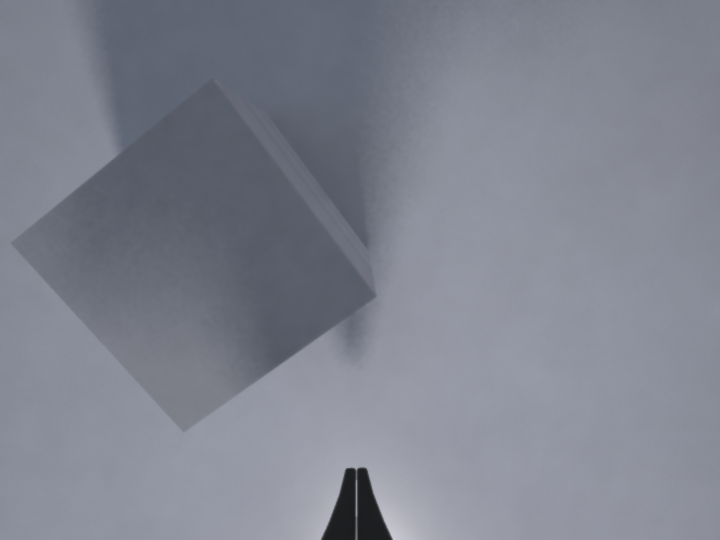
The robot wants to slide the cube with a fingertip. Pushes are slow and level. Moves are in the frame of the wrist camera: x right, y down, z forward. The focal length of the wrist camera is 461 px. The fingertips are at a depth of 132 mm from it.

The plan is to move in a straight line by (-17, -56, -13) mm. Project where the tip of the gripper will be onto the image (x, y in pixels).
(291, 288)

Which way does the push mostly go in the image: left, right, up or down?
up

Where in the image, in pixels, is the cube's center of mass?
(230, 248)

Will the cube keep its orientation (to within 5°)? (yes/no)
no

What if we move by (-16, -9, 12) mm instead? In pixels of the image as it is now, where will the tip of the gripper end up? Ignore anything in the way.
(305, 435)

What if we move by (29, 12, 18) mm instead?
(444, 494)
